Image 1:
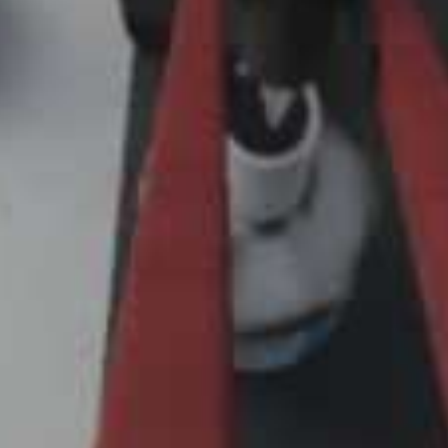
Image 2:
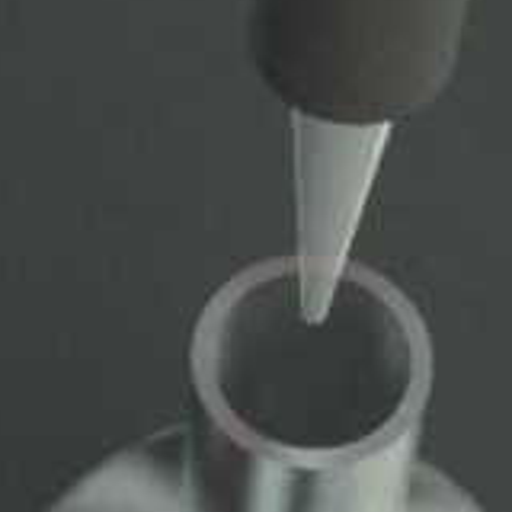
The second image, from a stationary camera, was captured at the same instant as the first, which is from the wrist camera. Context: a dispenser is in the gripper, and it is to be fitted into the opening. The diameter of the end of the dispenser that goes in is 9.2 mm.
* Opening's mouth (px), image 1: (267, 111)
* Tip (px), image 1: (273, 122)
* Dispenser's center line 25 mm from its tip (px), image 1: (279, 79)
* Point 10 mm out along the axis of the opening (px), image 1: (268, 94)
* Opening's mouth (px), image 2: (312, 359)
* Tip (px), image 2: (313, 314)
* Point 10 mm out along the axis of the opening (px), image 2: (320, 303)
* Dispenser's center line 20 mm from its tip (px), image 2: (330, 195)
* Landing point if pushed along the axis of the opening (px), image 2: (311, 327)
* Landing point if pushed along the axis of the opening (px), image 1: (273, 126)

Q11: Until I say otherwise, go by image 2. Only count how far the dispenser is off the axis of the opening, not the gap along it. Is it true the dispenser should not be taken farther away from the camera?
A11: Yes

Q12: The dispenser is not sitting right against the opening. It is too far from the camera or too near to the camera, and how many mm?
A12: Too far from the camera, by 3.0 mm.

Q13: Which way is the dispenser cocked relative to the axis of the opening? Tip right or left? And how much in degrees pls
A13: 0.2 deg left

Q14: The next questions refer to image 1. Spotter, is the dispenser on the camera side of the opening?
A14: Yes
